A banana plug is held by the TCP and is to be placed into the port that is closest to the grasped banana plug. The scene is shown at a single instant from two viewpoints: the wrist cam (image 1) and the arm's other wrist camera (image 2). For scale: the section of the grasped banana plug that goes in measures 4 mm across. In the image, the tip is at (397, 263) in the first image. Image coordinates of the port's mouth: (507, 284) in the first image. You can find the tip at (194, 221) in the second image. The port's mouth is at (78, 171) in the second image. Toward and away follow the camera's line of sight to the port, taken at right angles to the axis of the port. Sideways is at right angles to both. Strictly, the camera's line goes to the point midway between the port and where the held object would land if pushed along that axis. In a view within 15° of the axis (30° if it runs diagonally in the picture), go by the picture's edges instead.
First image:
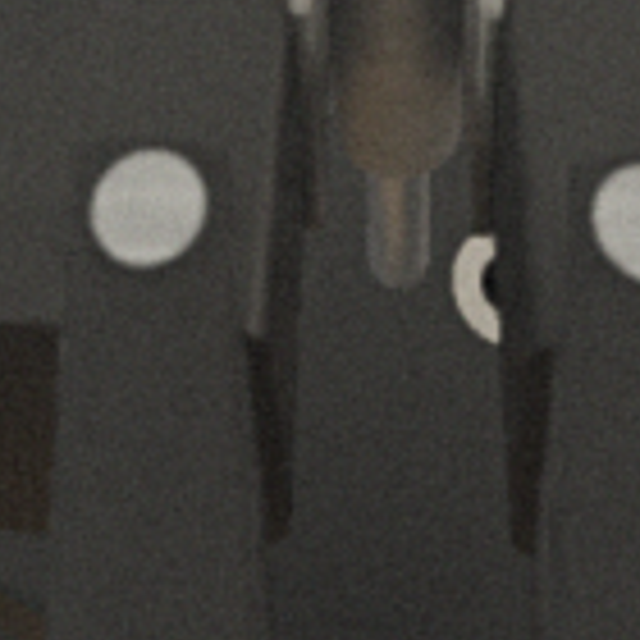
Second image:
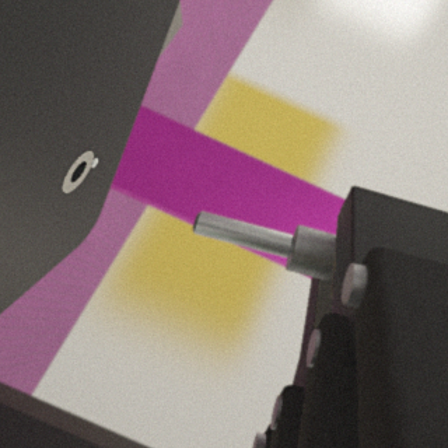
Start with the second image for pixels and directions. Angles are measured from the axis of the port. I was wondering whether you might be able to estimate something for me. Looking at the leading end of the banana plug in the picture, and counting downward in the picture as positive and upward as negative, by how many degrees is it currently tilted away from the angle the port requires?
+9°

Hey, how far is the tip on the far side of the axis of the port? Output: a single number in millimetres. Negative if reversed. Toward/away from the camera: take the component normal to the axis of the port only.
-13

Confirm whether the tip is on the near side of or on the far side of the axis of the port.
near side

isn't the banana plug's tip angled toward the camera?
yes

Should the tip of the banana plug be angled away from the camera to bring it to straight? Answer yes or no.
yes
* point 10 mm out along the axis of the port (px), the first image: (520, 241)
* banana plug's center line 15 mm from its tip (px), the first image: (396, 142)
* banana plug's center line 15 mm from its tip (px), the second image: (276, 243)
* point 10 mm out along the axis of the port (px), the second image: (124, 192)
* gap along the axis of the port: 27 mm
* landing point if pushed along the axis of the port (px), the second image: (54, 157)
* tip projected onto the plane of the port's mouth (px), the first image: (378, 379)

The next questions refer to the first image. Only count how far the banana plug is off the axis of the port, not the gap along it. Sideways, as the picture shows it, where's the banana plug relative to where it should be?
Too far left
